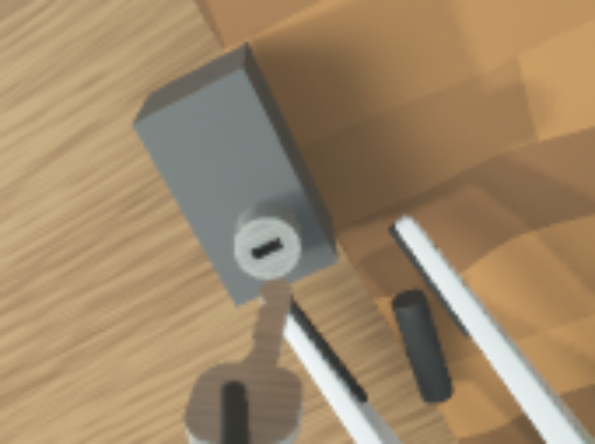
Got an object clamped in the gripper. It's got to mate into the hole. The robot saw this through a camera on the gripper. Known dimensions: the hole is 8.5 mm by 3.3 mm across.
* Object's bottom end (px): (278, 282)
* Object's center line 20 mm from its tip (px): (263, 340)
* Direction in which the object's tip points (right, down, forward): [0.18, -0.69, 0.70]
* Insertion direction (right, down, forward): [0.02, -0.51, 0.86]
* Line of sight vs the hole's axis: 23°
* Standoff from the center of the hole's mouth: 25 mm
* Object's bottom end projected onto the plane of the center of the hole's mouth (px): (278, 241)
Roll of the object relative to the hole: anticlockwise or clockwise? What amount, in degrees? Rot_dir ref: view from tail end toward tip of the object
Unclear from this view: somewhere between 29° clockwise and 0°. A closer look or another angle would help.
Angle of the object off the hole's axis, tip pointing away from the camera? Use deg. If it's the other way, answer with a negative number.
-14
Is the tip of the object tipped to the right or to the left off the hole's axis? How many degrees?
9° right
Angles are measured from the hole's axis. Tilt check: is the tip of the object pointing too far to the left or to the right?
right
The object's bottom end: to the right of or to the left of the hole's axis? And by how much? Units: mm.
3 mm right
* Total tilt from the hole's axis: 17°
